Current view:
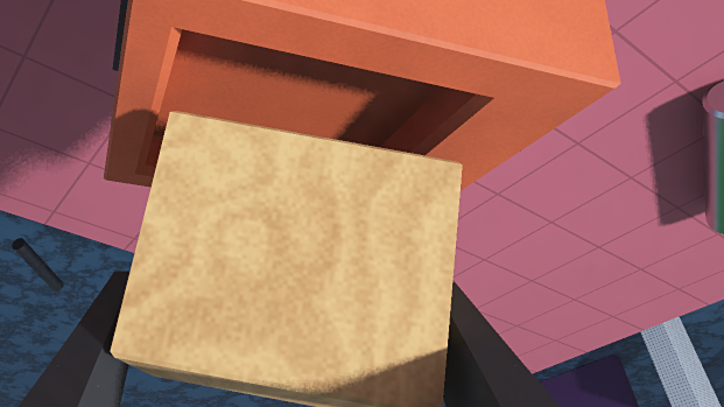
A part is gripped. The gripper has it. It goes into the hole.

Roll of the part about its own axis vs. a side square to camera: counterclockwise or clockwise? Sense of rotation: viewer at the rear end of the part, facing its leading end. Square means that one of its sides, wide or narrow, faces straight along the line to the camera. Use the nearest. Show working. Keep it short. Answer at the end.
Across its leading end, its midline runs from [185, 164] to [417, 206]
Square to the camera, that would run from [186, 166] to [418, 204]
So it's rolled about 2° clockwise
Answer: Clockwise
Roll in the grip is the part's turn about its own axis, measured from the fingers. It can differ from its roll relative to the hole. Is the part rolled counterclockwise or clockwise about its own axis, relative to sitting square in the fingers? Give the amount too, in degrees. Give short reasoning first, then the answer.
Across its leading end, its midline runs from [185, 164] to [417, 206]
Square in the fingers, that would run from [186, 166] to [418, 204]
So it's rolled about 2° clockwise
Answer: 2° clockwise
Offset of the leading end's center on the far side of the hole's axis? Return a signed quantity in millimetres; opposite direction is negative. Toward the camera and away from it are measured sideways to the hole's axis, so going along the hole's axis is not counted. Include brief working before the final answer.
Leading end at [301, 185], hole at [288, 141]
Gap along the axis ≈ 5.4 mm
Pushed straight in, it lands at [301, 164]
Its miss has a component of 22.8 px to the far side
Scale that way ≈ 1.99 px/mm
Offset = 22.8 / 1.99 = 11.5 mm
Answer: 11.5
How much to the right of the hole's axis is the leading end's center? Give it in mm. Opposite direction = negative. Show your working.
Leading end at [301, 185], hole at [288, 141]
Gap along the axis ≈ 5.4 mm
Pushed straight in, it lands at [301, 164]
Its miss has a component of 13.7 px right
Scale that way ≈ 4.34 px/mm
Offset = 13.7 / 4.34 = 3.2 mm
Answer: 3.2
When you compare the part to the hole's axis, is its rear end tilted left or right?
Left
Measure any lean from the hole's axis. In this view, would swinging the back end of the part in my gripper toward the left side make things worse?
Yes
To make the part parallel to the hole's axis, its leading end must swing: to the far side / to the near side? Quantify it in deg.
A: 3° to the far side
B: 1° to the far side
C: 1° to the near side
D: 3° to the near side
A
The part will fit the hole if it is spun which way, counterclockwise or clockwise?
clockwise
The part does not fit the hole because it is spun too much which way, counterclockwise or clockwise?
counterclockwise
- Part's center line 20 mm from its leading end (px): [287, 267]
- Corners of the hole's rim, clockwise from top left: [181, 36], [479, 101], [355, 206], [143, 172]
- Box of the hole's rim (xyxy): [143, 36, 479, 206]
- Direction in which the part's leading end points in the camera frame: [0.18, -0.93, 0.31]
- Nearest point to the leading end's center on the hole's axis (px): [288, 163]
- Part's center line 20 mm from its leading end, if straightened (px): [298, 266]
